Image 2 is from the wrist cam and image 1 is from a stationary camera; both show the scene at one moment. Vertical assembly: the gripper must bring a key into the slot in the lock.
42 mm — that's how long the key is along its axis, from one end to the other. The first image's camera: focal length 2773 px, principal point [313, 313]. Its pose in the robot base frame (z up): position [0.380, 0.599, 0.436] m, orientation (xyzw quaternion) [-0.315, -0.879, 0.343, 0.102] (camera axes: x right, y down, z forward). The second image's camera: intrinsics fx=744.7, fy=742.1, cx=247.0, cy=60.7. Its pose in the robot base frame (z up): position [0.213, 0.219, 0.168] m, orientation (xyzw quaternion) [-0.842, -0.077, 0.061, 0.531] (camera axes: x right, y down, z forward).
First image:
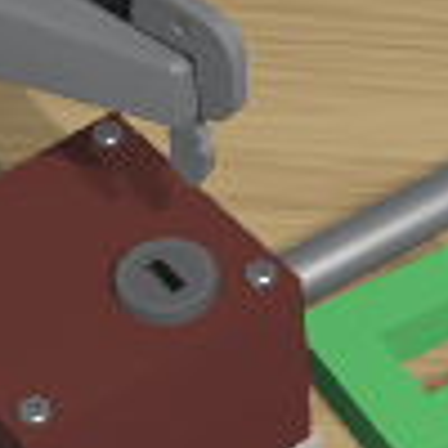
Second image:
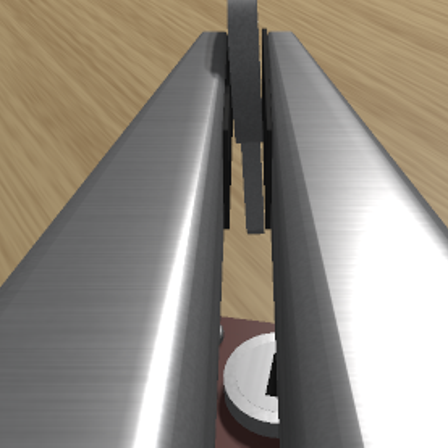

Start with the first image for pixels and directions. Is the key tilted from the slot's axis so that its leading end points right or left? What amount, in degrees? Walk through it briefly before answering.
Leading end at [194, 181]
30 mm back along its center line: [189, 53]
If it were straight, that would be at [181, 54]
The difference has a component of 7.5 px right
At about 6.01 px/mm, that's 7.5 / 6.01 = 1.2 mm
Its top leans asin(1.2 / 30) = 2° that way, so its leading end points left
Answer: left, 2°
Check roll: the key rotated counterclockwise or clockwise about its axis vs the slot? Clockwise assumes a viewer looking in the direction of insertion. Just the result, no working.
counterclockwise
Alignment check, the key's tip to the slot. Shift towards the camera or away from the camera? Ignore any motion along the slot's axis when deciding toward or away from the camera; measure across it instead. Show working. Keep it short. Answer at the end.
The first image: leading end at [194, 181], slot at [166, 275]
The second image: leading end at [256, 229], slot at [279, 374]
Let g be the gap along the axis, d the offset away from the first image's camera, and s the offset to the right in the first image
s ≈ 6.7 mm
In the first image it looks 15.8 mm out along the axis: 0.68 g + 0.73 d - 0.01 s = 15.8
In the second image it looks 21.4 mm out along the axis: 0.66 g - 0.56 d + 0.5 s = 21.4
Solving: g = 25.6 mm, d = -2.1 mm
Answer: away
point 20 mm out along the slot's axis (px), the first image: [157, 198]
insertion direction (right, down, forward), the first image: [0.04, 0.67, 0.74]
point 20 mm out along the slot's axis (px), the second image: [278, 281]
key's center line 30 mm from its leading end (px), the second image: [246, 57]
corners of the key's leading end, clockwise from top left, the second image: [247, 224], [264, 224], [264, 233], [247, 234]
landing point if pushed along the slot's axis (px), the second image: [258, 346]
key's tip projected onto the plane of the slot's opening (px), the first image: [203, 279]
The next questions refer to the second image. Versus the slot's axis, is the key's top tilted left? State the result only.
yes
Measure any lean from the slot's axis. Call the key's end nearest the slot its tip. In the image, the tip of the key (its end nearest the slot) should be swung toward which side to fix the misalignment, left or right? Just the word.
left
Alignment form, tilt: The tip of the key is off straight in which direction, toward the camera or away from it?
The tip is off straight by 2° toward the camera.
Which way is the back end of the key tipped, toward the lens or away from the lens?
Away from the lens
